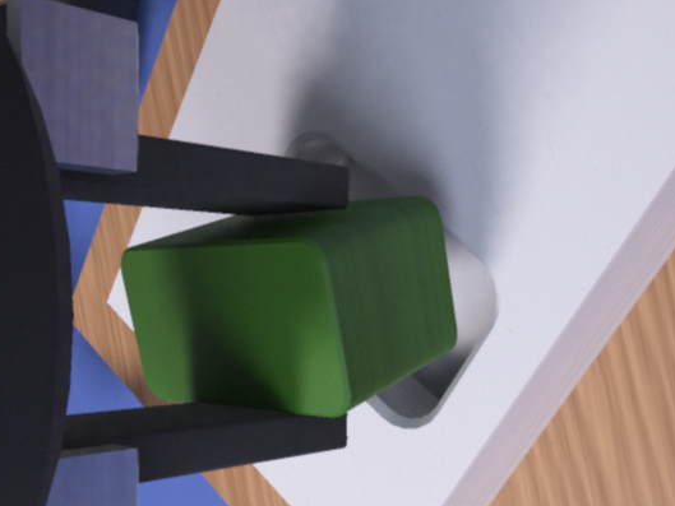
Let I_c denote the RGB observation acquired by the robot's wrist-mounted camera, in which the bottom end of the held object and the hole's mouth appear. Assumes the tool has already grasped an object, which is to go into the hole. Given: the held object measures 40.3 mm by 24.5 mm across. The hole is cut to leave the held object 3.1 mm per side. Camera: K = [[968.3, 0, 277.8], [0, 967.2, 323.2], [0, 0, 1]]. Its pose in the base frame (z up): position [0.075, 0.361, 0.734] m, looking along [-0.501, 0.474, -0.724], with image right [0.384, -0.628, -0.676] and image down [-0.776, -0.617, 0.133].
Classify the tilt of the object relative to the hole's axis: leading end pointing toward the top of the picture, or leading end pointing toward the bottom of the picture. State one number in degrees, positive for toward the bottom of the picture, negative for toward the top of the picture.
-9
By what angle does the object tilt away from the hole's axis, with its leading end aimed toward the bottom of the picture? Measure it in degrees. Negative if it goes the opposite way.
-9
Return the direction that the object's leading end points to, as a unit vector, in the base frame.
[0.11, 0.11, -0.99]
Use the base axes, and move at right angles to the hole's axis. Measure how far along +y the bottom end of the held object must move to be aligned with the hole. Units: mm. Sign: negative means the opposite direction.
1
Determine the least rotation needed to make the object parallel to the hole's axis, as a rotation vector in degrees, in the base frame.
[-7, 6, 0]
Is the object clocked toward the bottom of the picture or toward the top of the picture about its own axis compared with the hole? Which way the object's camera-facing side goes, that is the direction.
Up
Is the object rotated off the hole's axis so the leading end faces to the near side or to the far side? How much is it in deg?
0 degrees
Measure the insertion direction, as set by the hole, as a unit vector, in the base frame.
[0.00, 0.00, -1.00]
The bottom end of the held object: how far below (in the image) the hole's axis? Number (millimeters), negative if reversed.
0
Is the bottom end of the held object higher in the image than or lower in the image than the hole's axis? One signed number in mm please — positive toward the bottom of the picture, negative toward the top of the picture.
0
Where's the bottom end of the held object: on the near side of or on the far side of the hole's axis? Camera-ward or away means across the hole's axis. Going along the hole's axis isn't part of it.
Near side
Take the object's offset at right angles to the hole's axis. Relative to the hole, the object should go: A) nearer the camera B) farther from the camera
B
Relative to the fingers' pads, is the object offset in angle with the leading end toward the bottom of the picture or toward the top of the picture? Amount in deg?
16 degrees up
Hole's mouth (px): (357, 277)
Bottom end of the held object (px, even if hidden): (343, 277)
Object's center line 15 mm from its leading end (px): (284, 302)
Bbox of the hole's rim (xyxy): [238, 123, 507, 437]
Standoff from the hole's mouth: 5 mm
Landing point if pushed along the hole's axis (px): (362, 274)
